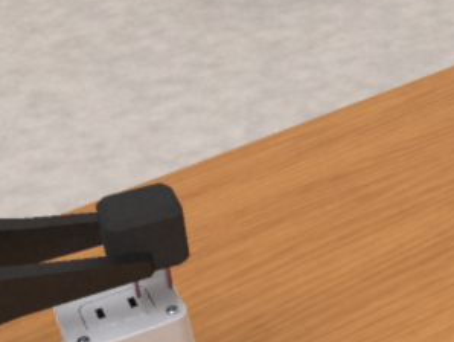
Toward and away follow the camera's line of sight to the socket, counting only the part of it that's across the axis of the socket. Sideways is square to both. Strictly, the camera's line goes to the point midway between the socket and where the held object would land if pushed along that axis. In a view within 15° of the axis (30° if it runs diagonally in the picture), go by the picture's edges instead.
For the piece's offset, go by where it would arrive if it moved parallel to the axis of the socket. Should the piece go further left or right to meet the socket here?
left
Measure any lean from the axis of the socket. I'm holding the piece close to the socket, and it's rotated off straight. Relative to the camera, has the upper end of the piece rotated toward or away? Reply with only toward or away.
toward
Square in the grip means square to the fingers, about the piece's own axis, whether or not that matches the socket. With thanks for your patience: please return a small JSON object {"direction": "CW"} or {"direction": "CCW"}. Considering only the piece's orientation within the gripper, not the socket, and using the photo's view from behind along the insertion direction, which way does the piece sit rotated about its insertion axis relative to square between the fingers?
{"direction": "CCW"}
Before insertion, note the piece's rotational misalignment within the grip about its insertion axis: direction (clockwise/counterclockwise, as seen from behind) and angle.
Counterclockwise, 14°
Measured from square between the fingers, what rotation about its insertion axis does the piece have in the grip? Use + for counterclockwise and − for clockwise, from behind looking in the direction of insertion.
14°
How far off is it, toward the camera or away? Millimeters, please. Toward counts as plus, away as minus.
-2.1 mm
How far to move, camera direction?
2.1 mm toward the camera.
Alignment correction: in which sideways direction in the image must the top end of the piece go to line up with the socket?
Left
